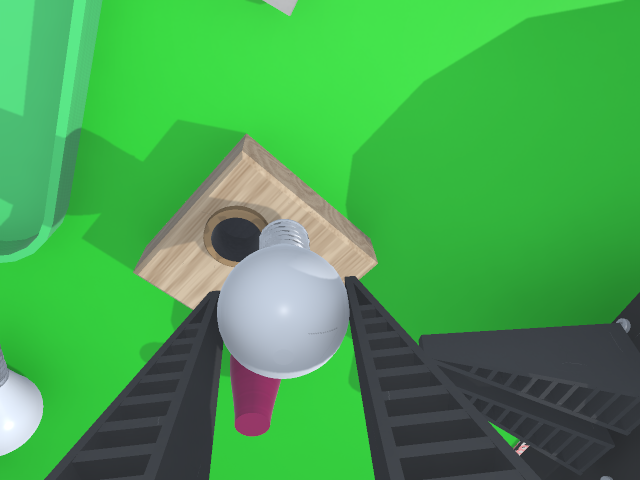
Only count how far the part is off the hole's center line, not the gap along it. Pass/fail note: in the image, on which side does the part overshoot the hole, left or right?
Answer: Right
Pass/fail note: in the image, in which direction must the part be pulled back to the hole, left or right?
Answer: Left
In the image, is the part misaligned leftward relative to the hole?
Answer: No
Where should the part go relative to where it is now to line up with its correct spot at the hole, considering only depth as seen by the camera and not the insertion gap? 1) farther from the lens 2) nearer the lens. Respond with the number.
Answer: 1
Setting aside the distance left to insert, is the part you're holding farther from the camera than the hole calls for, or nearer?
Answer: Nearer
